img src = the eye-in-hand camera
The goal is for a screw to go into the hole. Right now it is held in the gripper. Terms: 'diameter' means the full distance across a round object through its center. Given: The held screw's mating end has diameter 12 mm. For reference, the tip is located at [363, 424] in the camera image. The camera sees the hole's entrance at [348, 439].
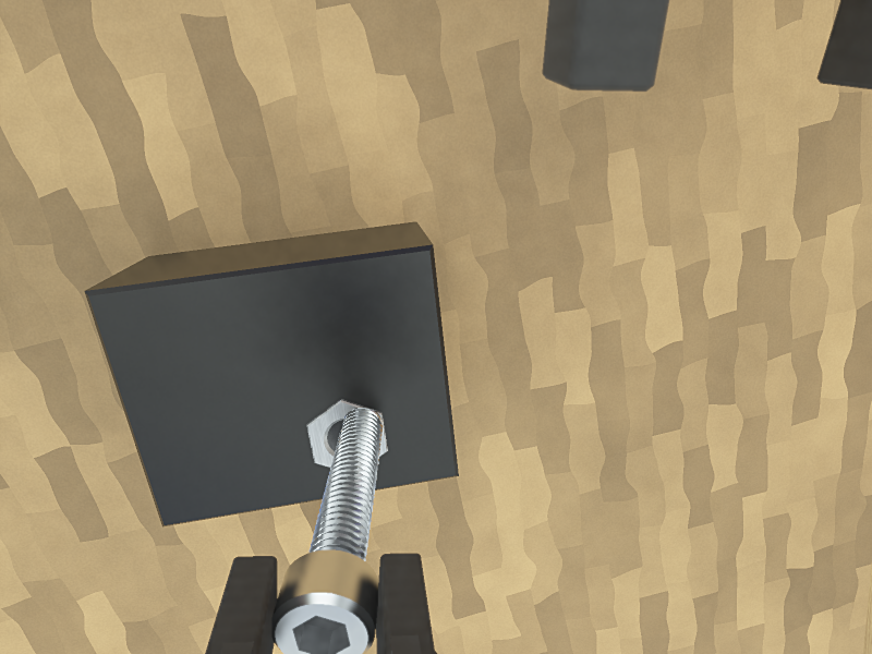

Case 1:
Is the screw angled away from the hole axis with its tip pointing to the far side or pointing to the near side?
Near side
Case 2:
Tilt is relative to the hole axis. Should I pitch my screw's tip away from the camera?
Yes.
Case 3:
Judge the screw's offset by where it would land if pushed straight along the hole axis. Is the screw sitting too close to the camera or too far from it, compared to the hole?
Too close
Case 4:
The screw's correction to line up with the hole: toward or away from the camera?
Away
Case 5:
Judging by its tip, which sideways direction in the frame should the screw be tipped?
Left
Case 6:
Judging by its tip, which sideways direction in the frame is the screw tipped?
Right
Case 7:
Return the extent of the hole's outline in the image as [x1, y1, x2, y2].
[326, 420, 369, 457]
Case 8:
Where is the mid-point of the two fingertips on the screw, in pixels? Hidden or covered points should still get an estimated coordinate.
[328, 590]
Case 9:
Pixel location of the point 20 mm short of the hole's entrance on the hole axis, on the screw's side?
[346, 478]
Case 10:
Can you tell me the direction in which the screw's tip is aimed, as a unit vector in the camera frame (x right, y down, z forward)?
[-0.02, -0.39, 0.92]
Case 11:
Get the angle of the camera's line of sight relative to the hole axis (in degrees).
29.8
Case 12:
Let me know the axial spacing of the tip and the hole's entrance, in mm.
1
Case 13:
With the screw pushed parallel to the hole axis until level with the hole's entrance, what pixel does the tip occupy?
[363, 422]
